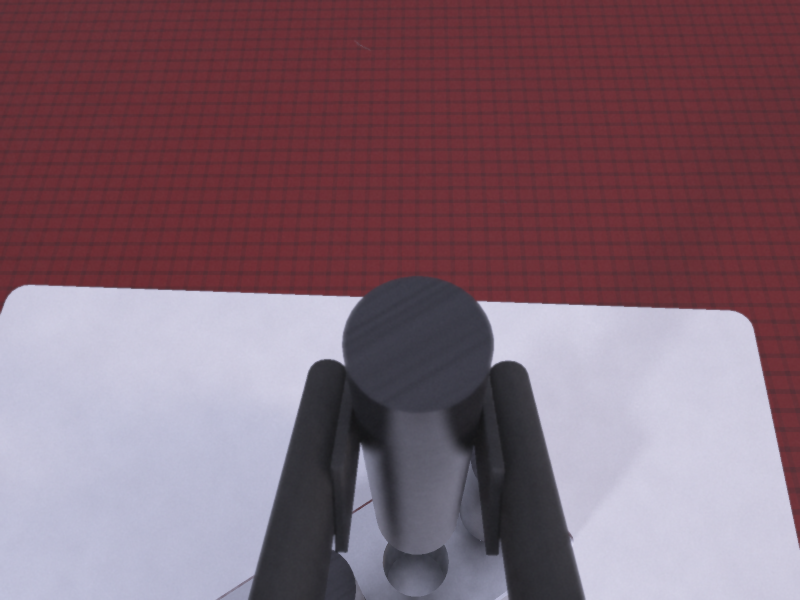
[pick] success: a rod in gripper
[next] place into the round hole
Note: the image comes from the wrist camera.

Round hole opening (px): (415, 561)
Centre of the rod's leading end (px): (416, 511)
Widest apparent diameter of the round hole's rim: 69 px
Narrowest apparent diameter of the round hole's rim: 66 px
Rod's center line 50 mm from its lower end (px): (417, 458)
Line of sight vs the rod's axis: 13 degrees
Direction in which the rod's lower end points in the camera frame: [0.03, 0.50, 0.87]
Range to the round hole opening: 28.1 cm
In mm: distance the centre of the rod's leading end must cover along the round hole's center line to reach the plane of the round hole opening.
Unclear when looking along the axis: probably 44 to 73 mm. A side view would help.
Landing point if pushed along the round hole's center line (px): (416, 554)
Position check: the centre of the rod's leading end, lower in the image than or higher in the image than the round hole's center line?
Higher
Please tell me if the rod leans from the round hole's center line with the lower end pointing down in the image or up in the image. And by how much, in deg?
0 degrees
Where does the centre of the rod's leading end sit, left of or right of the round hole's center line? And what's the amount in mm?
Right, 0.4 mm
